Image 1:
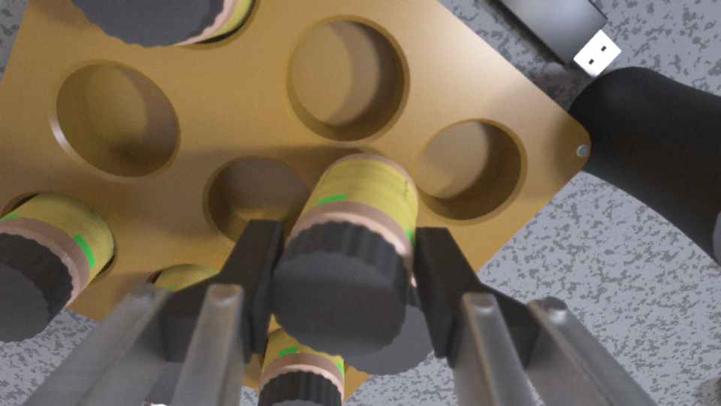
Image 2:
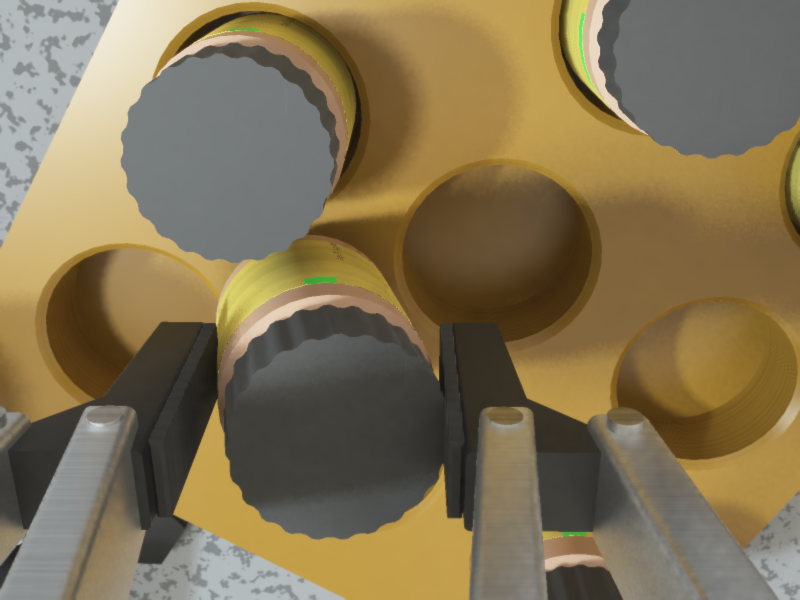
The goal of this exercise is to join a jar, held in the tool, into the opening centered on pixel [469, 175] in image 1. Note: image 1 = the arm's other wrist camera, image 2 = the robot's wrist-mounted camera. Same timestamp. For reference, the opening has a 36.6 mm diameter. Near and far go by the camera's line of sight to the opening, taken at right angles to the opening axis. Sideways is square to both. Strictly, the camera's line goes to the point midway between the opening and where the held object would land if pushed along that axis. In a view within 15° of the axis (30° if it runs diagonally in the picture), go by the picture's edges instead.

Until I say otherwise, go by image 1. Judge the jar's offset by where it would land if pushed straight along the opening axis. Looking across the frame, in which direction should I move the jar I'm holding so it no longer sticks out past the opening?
To the right.
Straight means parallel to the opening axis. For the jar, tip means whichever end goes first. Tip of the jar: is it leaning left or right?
Right.
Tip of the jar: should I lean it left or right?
Left.
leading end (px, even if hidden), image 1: (367, 197)
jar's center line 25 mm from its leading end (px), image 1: (354, 241)
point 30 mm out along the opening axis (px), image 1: (500, 218)
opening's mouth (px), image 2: (135, 337)
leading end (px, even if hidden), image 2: (305, 316)
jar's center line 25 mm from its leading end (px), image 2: (320, 367)
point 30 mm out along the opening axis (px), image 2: (87, 413)
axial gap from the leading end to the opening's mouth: 5.8 mm
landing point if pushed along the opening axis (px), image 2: (308, 304)
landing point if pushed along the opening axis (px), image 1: (366, 189)
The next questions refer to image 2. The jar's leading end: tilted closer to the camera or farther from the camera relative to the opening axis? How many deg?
9° farther
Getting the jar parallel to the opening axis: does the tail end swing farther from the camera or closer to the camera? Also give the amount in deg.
9° farther
